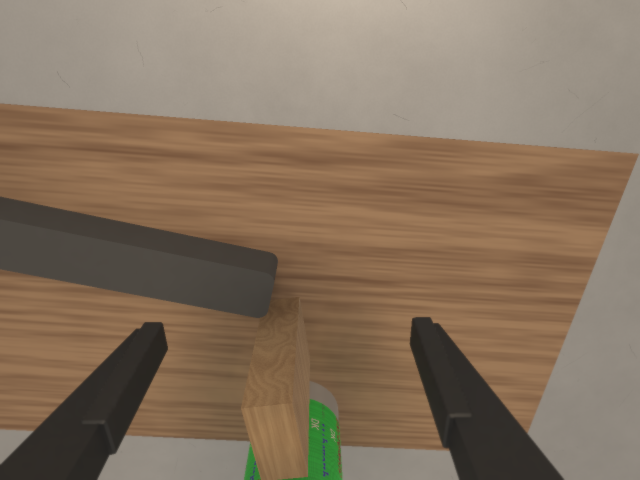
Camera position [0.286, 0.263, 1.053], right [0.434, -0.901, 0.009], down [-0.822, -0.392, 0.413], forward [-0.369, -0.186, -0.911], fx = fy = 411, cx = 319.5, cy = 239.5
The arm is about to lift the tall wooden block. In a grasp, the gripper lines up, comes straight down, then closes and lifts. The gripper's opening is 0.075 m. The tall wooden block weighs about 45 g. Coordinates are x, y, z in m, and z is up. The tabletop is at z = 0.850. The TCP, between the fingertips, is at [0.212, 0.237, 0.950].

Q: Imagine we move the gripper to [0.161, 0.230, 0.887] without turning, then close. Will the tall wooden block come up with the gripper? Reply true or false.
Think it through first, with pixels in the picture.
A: Open fingertips: [192, 335] and [343, 333]
Their height above the table: 0.037 m
Way in: clear.
The fingers overlap it by 0.043 m from their tips.
They meet a corner or a slope.
That's too steep for friction to hold.
Answer: false

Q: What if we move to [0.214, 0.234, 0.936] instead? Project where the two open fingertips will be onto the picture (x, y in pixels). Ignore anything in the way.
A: [190, 308] and [412, 304]

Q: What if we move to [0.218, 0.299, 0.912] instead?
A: [38, 195] and [248, 191]

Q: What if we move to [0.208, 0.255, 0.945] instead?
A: [112, 315] and [351, 310]

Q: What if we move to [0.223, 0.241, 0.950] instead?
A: [164, 302] and [418, 298]

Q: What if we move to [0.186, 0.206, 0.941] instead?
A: [236, 402] and [442, 398]

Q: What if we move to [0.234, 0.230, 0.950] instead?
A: [211, 288] and [469, 283]

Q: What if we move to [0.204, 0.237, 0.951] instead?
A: [158, 355] and [397, 351]
